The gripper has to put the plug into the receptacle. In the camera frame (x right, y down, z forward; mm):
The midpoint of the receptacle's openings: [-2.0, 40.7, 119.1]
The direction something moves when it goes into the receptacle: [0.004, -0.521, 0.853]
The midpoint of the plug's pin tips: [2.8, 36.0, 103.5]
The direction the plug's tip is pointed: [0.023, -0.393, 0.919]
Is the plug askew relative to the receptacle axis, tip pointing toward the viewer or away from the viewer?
Away
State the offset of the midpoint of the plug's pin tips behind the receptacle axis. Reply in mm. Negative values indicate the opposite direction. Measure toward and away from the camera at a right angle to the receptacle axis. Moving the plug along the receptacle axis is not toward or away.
-12.1
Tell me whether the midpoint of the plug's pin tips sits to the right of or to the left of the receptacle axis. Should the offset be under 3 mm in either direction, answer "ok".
Right
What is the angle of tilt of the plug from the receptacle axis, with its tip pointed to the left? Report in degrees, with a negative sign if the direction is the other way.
-1
